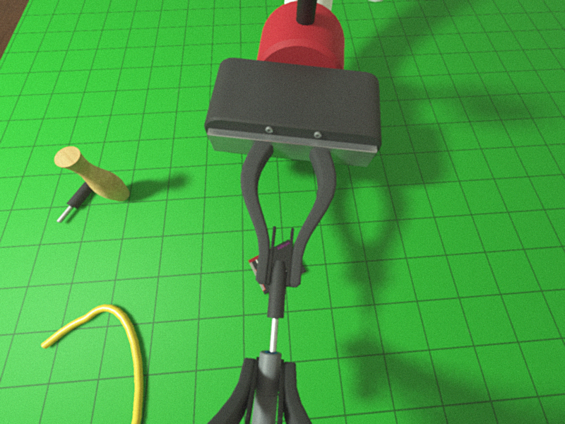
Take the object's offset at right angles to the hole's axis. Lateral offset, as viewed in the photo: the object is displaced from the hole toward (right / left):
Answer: Right
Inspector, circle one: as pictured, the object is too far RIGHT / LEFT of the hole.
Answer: Right
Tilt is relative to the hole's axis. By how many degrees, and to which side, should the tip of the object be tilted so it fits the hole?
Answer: 1.7° to the left
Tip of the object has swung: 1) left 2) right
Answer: 2
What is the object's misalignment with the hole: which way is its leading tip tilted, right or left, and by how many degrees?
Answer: Right, 1.7 degrees
